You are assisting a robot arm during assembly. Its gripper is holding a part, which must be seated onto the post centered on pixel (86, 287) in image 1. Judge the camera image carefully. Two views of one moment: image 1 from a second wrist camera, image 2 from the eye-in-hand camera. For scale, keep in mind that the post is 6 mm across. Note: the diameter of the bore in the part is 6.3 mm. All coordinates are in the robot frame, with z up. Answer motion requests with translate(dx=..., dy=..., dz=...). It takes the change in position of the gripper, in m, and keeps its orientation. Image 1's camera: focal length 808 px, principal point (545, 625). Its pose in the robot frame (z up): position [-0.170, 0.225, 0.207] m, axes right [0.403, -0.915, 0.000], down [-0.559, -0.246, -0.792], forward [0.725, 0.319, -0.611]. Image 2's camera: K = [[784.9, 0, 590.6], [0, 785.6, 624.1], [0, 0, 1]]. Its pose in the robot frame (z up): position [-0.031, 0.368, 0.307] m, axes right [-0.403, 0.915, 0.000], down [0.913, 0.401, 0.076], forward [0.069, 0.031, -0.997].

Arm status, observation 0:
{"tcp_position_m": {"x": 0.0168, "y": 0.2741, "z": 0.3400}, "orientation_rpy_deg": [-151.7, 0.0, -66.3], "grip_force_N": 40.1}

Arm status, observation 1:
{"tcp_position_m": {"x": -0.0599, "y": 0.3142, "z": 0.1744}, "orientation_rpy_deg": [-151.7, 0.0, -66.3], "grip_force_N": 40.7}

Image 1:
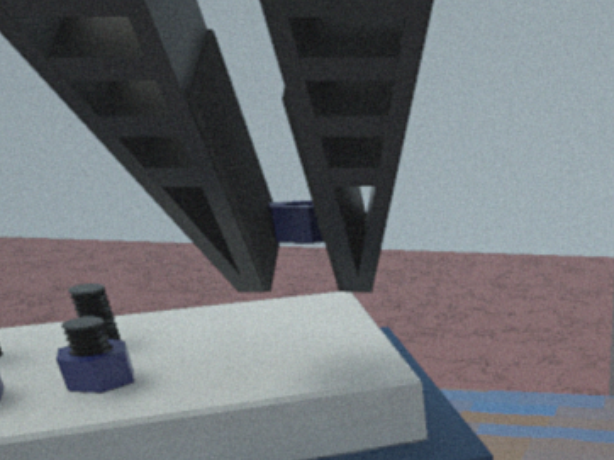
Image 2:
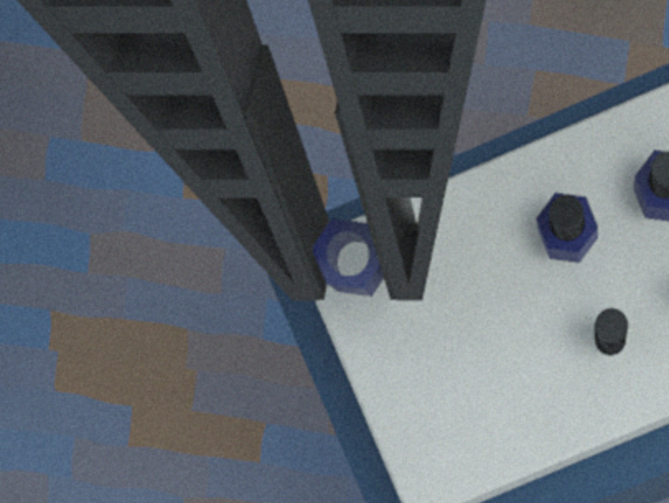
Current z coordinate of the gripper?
0.1744 m
